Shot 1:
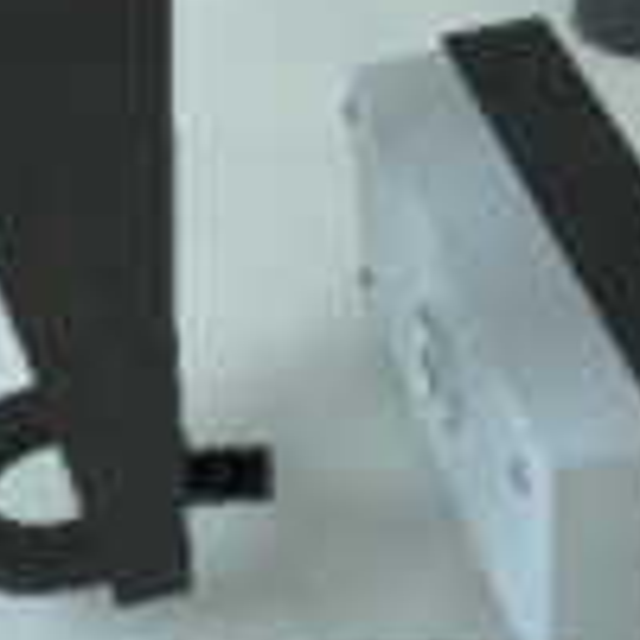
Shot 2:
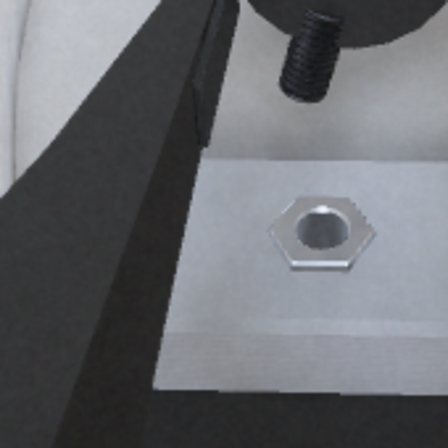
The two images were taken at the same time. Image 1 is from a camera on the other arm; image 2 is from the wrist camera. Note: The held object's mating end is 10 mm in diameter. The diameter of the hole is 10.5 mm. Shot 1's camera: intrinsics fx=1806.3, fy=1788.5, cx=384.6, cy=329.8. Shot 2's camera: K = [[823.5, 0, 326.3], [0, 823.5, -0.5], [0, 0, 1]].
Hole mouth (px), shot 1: (427, 372)
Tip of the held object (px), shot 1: (271, 472)
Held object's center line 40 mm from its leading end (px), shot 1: (14, 484)
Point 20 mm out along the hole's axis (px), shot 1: (301, 400)
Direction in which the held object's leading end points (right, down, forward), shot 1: [1.00, -0.05, -0.04]
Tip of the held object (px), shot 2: (302, 88)
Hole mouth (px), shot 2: (321, 227)
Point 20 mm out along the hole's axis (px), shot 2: (320, 148)
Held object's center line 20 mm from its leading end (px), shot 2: (328, 1)
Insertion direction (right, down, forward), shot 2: [0.01, 0.88, 0.48]
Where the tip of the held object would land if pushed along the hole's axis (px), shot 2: (305, 192)
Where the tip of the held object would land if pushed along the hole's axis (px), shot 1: (436, 435)

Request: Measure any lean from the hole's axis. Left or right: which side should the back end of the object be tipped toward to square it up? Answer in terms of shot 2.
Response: Left

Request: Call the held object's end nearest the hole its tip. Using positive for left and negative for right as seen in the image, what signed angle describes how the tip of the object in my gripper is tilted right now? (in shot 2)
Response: 15°

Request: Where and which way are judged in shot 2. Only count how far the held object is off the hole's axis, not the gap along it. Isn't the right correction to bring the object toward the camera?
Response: Yes

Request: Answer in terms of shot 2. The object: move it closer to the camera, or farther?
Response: Closer

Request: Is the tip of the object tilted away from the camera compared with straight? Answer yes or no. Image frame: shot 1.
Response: no
